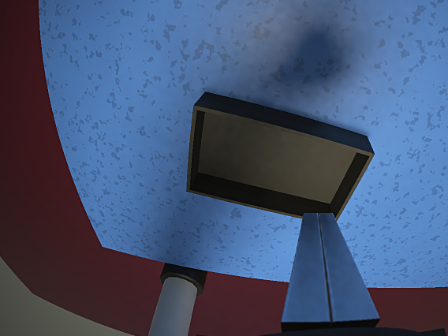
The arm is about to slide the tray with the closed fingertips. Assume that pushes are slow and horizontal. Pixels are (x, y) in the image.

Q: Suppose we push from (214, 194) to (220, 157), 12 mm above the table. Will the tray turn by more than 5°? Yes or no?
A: Yes
